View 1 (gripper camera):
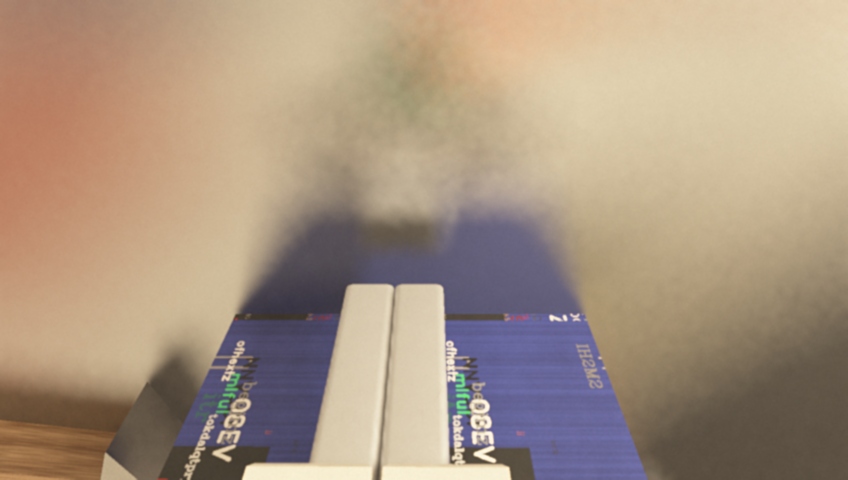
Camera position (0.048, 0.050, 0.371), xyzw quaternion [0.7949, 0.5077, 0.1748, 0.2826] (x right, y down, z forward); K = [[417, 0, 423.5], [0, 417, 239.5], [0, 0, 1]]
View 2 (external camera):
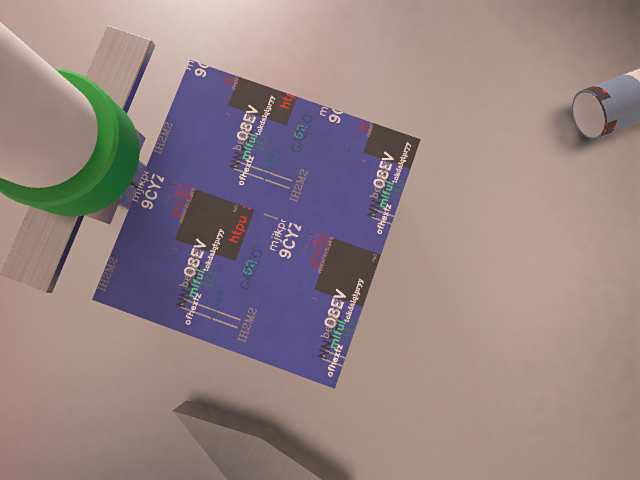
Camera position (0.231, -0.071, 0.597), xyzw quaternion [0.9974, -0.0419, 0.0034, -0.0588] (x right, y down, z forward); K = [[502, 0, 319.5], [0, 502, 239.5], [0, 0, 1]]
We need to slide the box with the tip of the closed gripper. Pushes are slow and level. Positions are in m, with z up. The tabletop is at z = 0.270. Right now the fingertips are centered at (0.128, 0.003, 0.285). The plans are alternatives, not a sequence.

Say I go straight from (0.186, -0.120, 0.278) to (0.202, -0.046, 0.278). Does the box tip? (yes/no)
no

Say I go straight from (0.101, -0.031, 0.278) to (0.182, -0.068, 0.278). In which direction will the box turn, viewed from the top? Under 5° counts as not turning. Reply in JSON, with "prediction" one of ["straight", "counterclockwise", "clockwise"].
{"prediction": "counterclockwise"}

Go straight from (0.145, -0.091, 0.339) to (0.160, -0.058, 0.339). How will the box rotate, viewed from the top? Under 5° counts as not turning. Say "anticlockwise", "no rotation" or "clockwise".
clockwise

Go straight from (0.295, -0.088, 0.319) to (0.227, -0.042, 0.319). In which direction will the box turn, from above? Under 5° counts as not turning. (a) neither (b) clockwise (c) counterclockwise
a

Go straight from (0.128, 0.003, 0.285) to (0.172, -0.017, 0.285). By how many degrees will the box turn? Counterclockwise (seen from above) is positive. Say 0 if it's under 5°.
0

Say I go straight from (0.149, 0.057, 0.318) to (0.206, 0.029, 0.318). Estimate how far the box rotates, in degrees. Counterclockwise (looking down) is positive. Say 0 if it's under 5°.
-17

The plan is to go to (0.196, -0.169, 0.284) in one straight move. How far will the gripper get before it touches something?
About 0.021 m

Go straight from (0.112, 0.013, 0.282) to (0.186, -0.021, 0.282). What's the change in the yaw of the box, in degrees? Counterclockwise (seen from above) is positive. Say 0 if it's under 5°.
0
